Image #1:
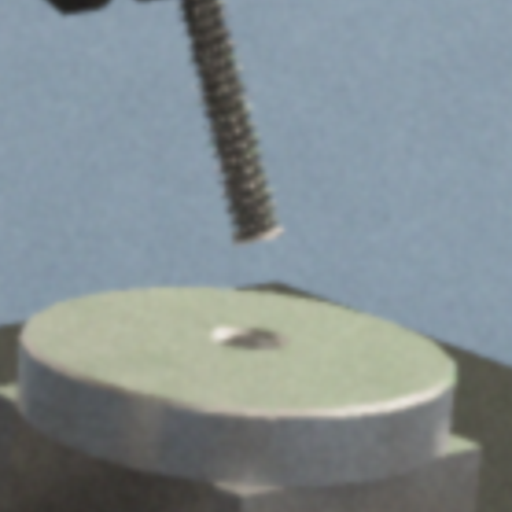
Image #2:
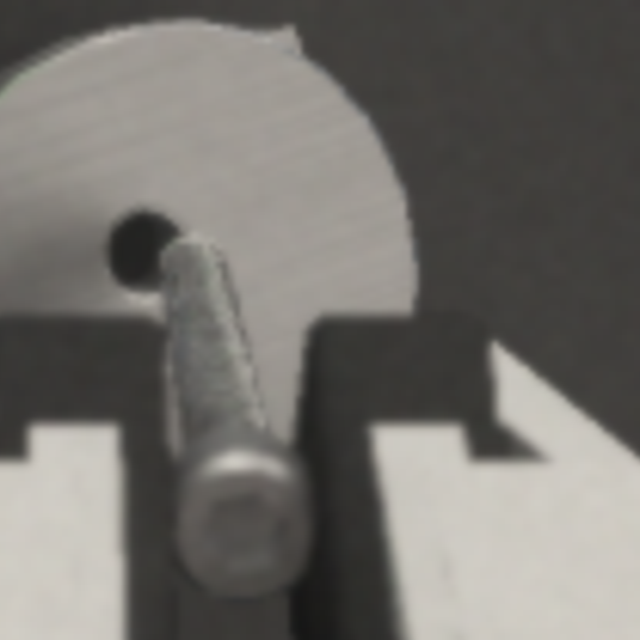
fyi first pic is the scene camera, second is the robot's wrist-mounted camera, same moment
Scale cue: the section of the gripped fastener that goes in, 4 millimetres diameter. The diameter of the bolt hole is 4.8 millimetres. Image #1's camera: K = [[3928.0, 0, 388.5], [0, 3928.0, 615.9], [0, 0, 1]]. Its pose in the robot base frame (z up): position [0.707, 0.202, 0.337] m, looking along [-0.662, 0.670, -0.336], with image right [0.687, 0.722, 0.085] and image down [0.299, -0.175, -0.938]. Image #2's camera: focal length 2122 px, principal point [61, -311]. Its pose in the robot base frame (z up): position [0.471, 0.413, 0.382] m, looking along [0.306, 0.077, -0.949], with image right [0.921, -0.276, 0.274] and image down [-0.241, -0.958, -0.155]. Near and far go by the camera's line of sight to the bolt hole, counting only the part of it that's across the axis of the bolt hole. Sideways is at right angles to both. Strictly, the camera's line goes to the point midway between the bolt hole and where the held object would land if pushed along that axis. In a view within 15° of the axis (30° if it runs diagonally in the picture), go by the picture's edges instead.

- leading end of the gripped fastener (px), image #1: [258, 239]
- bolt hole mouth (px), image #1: [250, 338]
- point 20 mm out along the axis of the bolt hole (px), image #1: [271, 66]
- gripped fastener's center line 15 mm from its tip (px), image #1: [208, 33]
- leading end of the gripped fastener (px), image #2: [193, 267]
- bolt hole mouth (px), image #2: [148, 253]
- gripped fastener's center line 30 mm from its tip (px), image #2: [238, 502]
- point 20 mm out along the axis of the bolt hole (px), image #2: [274, 293]
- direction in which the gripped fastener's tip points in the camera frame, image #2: [0.00, -0.05, 1.00]
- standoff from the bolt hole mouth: 7.4 mm
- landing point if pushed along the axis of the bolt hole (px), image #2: [151, 254]
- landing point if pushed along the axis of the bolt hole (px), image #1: [250, 339]
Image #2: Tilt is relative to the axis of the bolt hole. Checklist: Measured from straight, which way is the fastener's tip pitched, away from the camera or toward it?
The tip is pitched 11° away from the camera.
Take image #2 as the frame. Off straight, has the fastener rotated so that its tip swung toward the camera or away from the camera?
Away from the camera
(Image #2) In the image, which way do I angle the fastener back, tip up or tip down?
Tip down
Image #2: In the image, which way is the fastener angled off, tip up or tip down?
Tip up
